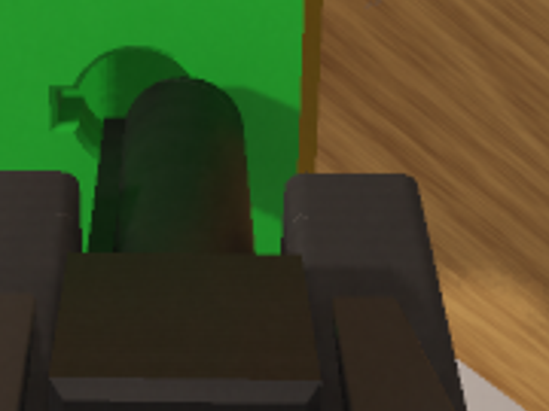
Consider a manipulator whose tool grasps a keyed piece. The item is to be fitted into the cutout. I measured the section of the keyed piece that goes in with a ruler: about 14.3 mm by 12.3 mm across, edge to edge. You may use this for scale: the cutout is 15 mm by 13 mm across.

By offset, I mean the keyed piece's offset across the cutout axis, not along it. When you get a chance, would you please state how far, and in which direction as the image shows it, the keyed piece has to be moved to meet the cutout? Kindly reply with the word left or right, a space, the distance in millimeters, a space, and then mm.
left 4.8 mm

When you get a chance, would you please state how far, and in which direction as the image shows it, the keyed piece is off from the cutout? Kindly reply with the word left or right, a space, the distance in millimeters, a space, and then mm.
right 4.8 mm

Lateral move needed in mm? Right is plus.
-4.8 mm

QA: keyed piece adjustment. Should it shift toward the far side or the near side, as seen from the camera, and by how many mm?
Near side, 1.0 mm
